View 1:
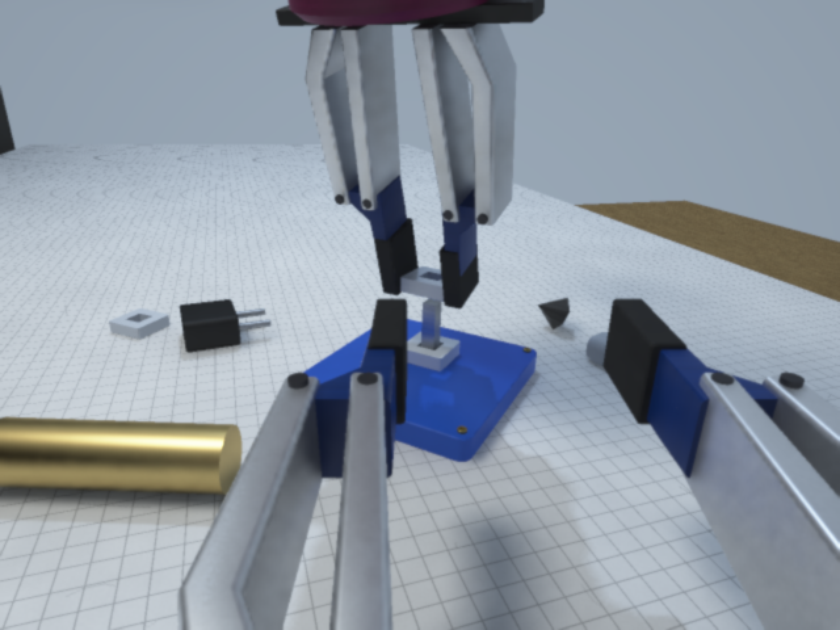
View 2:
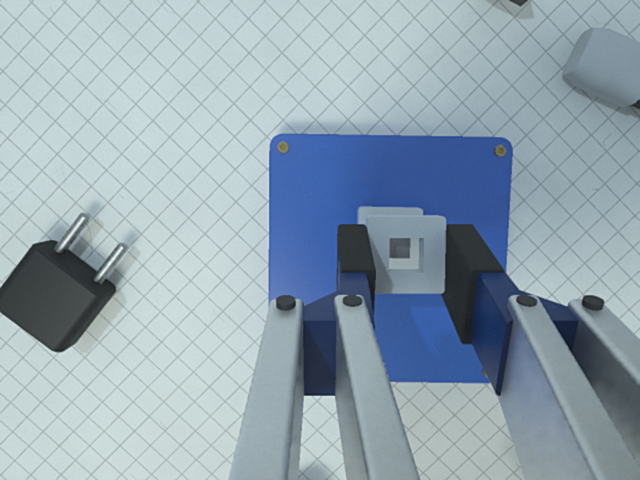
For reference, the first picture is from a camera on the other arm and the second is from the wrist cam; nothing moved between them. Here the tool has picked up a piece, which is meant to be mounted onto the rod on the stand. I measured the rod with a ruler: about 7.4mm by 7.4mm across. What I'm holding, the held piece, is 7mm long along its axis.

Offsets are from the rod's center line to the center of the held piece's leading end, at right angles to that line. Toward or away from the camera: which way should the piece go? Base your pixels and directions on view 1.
Away from the camera
